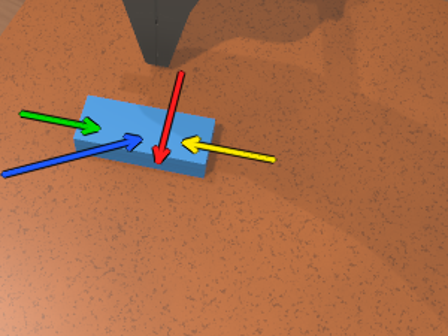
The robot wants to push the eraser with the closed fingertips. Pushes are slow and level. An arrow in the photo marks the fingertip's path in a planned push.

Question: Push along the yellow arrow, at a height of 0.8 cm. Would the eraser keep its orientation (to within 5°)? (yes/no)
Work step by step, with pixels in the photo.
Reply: The push goes from (273, 159) to (184, 142).
In the photo, it goes mostly left.
The center of mass is at (145, 136).
The push's line passes through the center of mass.
Pushing left, through the center of mass, slides it with almost no turn.
Answer: yes
